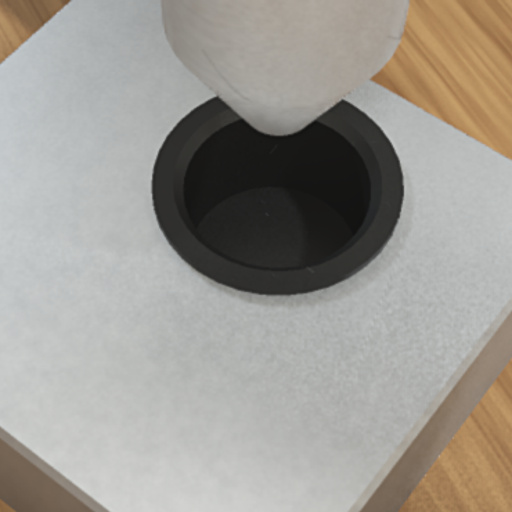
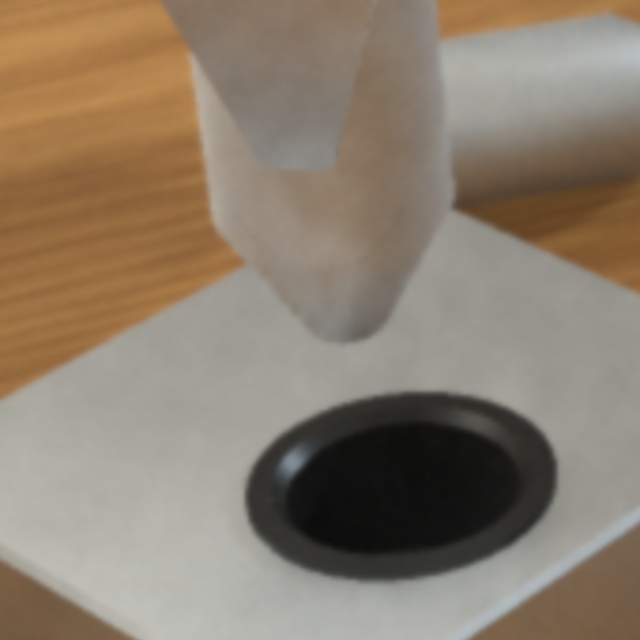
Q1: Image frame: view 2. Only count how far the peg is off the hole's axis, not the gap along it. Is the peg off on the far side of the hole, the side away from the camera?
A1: Yes
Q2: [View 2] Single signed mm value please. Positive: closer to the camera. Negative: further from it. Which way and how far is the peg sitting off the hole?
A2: -1.6
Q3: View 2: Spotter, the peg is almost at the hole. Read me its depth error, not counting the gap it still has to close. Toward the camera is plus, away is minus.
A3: -1.6 mm
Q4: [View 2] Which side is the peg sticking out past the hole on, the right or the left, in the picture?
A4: left
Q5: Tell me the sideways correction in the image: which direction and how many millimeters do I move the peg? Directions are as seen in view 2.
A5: Right, 4.3 mm
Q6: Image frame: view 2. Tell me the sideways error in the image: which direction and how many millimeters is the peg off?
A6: Left, 4.3 mm
